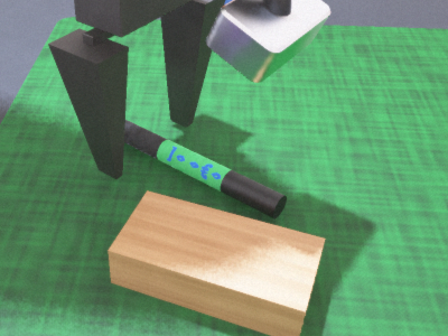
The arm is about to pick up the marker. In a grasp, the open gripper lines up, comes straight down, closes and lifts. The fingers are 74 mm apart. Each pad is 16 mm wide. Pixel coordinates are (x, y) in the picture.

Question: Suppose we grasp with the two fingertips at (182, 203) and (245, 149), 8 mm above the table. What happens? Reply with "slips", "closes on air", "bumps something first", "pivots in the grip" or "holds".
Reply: holds
